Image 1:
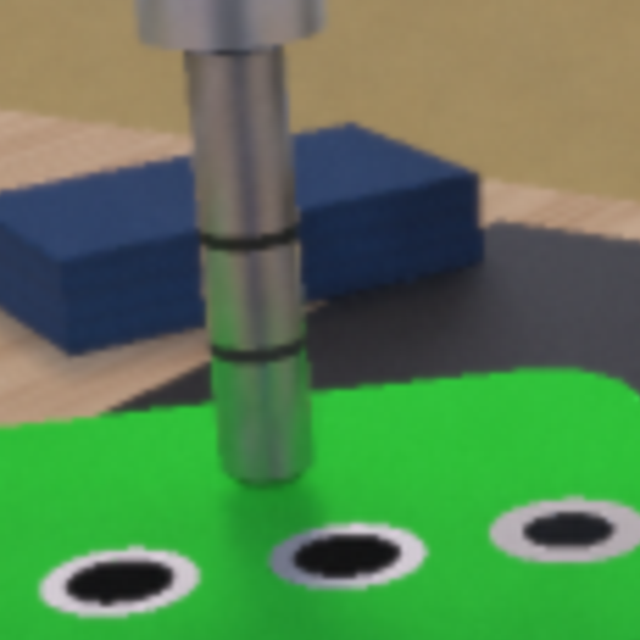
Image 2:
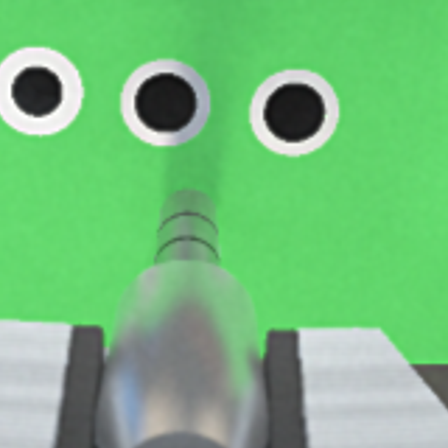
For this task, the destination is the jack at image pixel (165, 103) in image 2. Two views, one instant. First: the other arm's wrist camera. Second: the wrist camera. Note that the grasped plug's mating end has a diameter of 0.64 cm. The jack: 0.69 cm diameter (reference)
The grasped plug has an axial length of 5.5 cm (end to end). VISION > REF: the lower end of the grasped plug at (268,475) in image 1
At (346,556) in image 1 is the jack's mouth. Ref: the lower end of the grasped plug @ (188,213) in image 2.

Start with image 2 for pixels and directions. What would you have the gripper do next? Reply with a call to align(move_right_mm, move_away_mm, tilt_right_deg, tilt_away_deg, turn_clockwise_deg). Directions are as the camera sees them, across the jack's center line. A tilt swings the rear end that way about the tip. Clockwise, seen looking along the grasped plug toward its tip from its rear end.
align(-3.3, -12.2, 0, 0, 0)
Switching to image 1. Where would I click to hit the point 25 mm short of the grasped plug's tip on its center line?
(238,108)
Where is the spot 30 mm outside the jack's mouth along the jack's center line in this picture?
(314,84)
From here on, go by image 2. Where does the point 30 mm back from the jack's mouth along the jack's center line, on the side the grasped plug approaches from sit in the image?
(155,182)
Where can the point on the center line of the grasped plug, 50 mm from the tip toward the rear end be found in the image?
(181,442)
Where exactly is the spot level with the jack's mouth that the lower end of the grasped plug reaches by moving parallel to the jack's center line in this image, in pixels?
(188,210)
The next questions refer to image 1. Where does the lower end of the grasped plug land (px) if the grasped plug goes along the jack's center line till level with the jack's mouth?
(269,490)
